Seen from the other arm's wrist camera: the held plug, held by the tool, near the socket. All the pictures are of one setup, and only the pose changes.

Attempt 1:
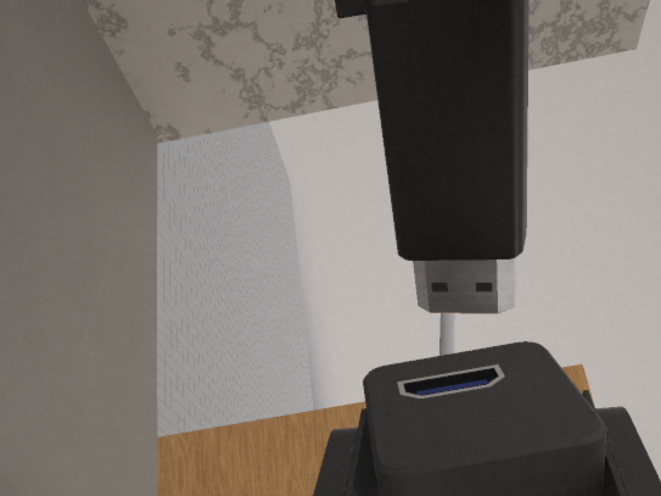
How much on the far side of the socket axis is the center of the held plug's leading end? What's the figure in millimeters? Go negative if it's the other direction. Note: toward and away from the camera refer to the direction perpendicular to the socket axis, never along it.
0.5
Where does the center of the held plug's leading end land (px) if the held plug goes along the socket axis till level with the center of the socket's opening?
(471, 379)

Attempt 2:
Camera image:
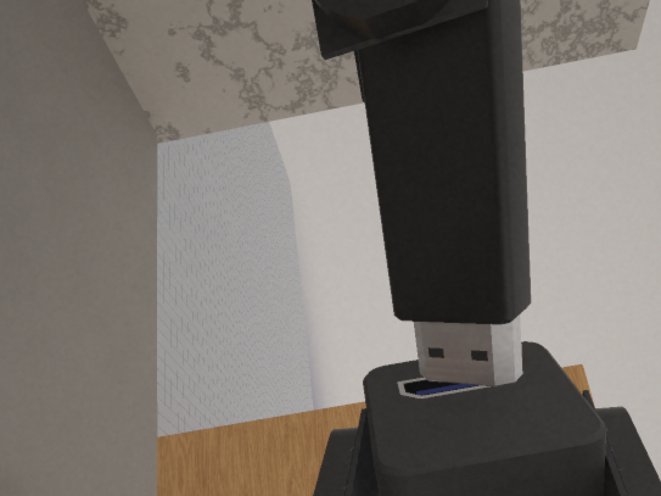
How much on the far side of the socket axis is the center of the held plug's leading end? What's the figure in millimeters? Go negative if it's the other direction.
-10.4
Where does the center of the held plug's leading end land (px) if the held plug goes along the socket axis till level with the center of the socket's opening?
(470, 415)
